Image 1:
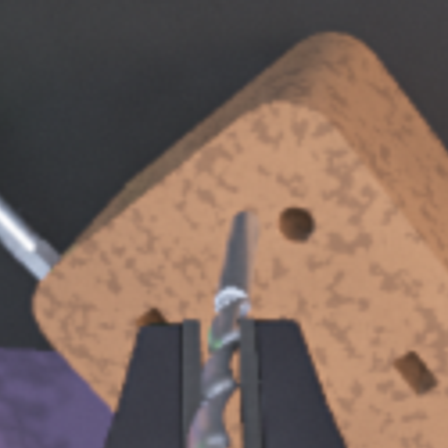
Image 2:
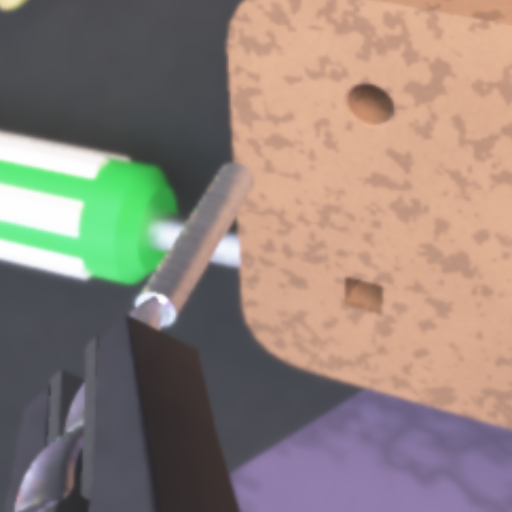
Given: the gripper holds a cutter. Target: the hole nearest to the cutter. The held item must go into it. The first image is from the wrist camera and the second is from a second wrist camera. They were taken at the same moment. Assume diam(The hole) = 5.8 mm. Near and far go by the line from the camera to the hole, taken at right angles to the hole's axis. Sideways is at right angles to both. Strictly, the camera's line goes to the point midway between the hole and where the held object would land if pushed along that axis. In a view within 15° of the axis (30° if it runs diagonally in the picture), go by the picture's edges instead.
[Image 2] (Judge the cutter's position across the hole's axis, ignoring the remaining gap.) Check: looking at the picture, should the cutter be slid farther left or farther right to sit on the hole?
Farther right
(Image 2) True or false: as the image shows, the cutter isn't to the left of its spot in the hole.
False
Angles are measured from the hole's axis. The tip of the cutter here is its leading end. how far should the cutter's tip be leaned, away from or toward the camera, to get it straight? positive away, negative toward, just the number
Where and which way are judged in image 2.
-10°
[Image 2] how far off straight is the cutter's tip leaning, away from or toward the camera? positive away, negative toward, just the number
+10°
